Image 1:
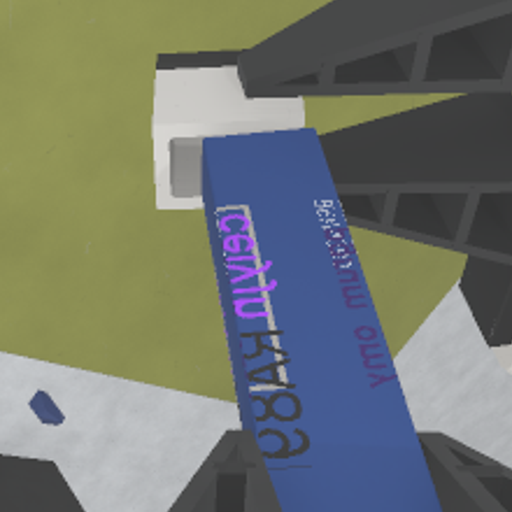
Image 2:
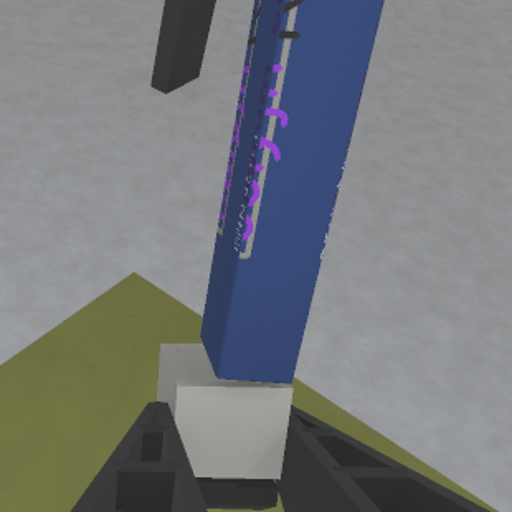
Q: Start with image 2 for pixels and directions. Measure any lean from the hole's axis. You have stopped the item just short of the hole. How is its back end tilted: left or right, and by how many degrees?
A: Right, 4°
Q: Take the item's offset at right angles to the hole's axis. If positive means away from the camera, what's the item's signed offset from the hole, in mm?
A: -4 mm
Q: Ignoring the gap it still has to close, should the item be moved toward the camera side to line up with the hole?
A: No
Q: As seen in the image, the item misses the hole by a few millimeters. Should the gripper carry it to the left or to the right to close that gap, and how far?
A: To the left, 4 mm
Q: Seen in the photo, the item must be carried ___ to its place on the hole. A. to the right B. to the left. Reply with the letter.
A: B
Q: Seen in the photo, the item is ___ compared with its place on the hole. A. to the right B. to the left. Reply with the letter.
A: A
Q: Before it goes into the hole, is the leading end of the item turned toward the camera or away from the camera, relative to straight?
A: away
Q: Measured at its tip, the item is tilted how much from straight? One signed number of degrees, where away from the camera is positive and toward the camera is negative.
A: +5°
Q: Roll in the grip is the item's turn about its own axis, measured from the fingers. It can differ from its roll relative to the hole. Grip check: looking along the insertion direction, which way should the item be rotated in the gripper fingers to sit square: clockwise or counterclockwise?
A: Clockwise
